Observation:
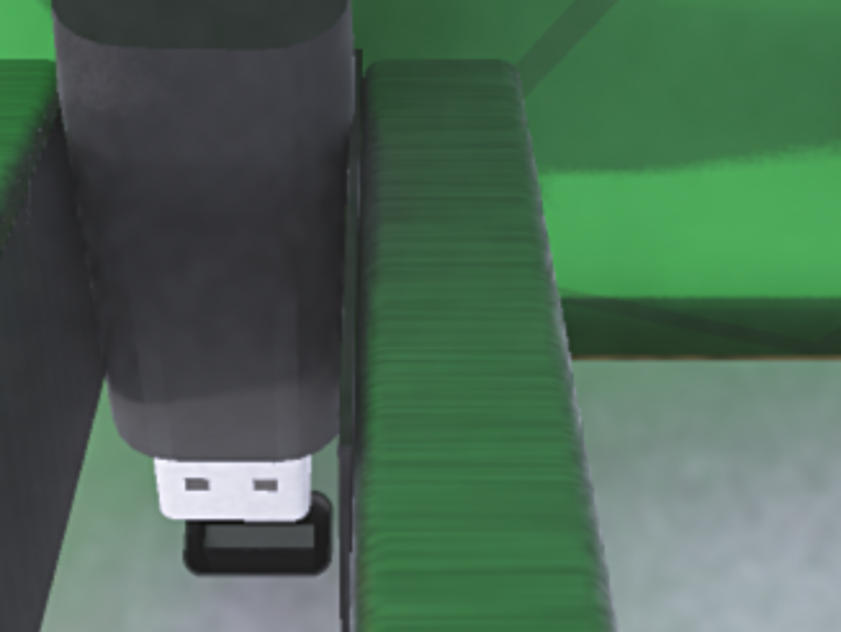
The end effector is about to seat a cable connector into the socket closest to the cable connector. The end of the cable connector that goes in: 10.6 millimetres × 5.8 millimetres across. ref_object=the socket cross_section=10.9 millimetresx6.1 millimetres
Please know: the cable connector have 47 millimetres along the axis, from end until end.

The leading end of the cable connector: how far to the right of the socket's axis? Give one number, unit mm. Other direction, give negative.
-0.8

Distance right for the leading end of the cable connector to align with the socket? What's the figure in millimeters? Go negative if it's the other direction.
+0.8

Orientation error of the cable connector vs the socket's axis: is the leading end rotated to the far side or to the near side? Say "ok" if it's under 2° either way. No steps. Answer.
near side

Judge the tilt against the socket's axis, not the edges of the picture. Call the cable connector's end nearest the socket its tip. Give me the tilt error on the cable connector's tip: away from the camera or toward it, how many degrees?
Toward the camera, 11°

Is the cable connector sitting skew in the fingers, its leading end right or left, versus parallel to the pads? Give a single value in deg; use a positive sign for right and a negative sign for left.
-1

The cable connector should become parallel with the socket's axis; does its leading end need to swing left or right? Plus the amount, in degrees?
4° right

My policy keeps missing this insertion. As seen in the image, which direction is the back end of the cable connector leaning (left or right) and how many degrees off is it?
Right, 4 degrees
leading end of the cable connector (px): (236, 485)
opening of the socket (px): (258, 533)
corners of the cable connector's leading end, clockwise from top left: (167, 449), (311, 451), (308, 522), (159, 520)
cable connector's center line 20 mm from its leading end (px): (224, 313)
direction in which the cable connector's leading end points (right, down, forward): [-0.02, 0.74, 0.67]
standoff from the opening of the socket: 10.5 mm
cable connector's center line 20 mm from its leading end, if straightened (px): (212, 372)
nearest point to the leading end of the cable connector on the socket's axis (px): (249, 486)
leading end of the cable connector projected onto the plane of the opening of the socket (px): (247, 531)
